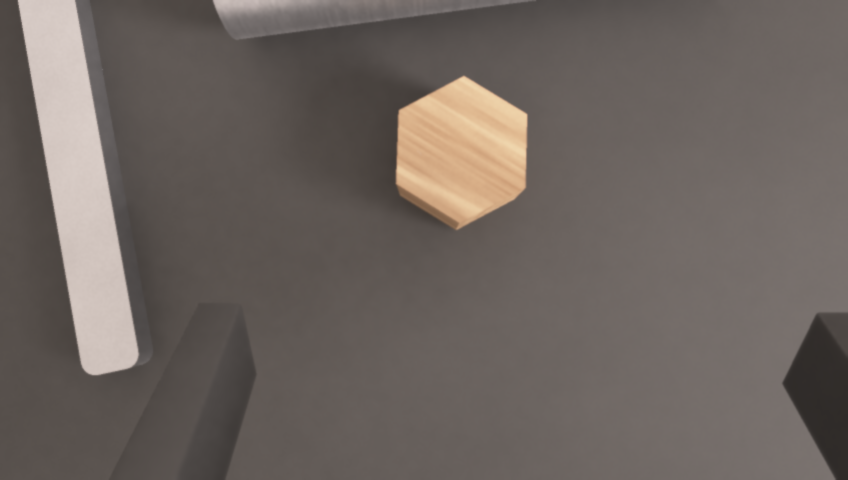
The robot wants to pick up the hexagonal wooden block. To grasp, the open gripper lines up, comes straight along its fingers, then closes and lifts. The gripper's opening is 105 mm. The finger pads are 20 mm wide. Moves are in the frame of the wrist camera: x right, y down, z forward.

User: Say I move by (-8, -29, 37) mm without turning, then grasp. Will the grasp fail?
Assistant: Yes.

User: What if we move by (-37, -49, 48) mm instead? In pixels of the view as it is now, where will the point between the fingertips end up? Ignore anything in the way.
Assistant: (355, 133)

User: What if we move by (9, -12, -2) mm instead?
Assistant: (574, 285)

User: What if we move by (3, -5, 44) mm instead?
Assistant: (506, 298)

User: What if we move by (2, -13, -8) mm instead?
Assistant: (539, 278)
